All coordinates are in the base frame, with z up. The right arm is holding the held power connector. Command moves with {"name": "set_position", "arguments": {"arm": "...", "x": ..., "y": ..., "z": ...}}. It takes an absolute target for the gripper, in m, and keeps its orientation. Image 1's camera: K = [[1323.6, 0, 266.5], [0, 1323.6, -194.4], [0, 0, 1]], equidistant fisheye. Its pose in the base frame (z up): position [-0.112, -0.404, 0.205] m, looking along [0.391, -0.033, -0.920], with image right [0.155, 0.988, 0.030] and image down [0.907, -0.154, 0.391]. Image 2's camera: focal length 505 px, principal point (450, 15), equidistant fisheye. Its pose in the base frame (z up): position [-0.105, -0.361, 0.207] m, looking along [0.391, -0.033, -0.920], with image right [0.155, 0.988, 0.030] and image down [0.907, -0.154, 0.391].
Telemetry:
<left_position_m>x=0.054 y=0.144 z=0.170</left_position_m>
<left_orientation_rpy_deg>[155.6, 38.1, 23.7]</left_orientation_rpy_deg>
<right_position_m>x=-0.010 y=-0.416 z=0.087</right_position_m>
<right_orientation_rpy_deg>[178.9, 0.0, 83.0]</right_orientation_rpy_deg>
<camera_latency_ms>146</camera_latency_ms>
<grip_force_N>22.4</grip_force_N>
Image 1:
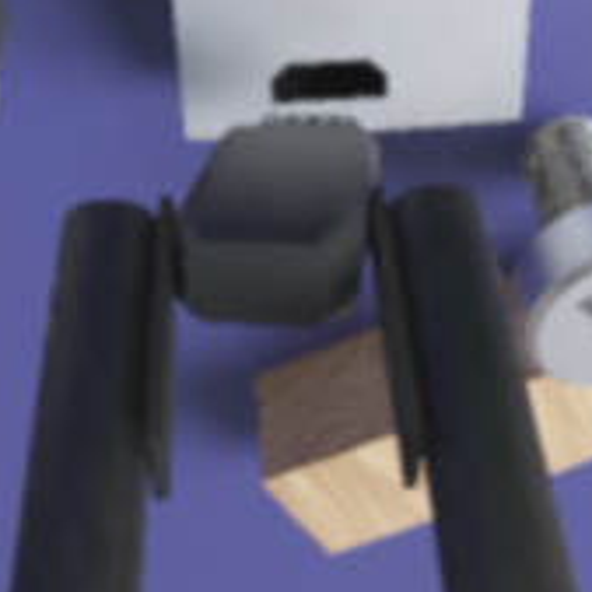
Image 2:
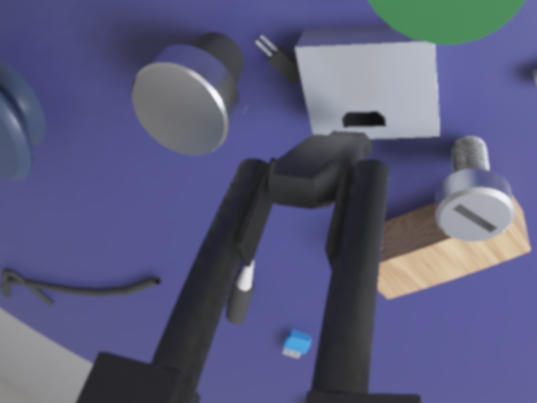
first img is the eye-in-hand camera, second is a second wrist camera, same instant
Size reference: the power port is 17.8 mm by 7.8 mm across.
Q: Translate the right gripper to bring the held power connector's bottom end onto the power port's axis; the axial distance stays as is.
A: {"name": "set_position", "arguments": {"arm": "right", "x": -0.009, "y": -0.412, "z": 0.087}}
